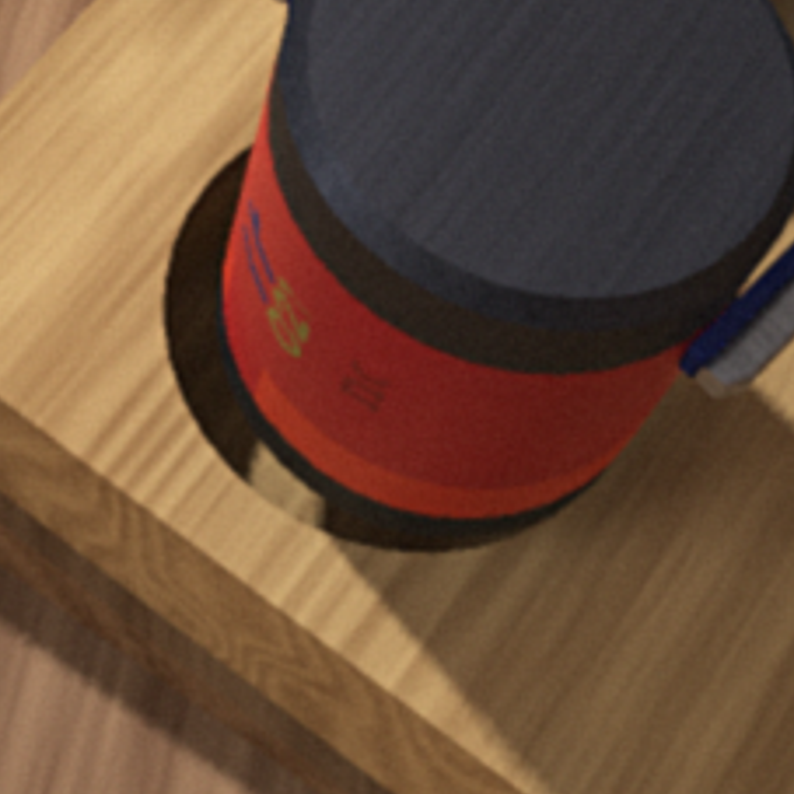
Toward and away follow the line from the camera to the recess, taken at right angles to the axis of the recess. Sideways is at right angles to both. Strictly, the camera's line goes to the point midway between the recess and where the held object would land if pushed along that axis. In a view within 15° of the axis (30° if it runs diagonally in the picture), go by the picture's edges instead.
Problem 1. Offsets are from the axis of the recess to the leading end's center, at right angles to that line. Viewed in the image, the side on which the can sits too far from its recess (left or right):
Right

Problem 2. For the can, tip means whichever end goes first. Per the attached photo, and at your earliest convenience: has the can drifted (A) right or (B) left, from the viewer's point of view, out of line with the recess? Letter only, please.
A

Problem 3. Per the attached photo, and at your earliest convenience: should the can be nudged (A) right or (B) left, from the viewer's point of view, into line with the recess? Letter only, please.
B

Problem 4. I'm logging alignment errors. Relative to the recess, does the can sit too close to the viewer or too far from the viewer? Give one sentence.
It sits too close to the viewer.

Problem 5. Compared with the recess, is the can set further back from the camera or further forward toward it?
Further forward

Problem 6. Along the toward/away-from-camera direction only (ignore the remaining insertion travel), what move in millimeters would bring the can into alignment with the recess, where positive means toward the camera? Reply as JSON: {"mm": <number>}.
{"mm": -1}
